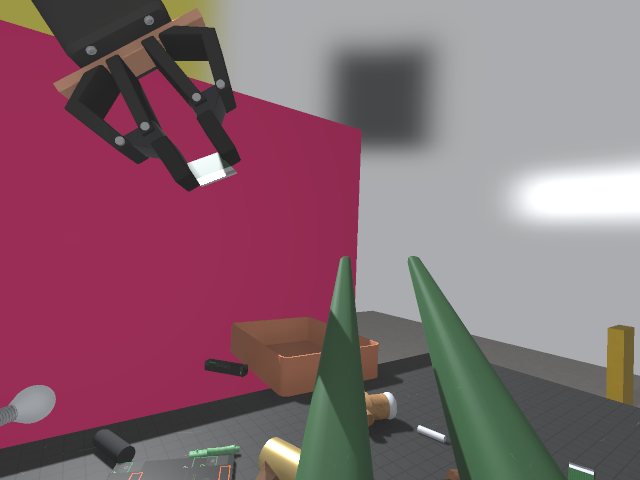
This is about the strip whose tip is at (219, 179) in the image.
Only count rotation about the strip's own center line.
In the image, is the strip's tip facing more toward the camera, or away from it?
toward

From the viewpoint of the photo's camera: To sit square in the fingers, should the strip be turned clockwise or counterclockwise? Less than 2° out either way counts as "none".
counterclockwise

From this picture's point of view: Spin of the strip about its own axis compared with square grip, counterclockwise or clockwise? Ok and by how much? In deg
clockwise, 12°
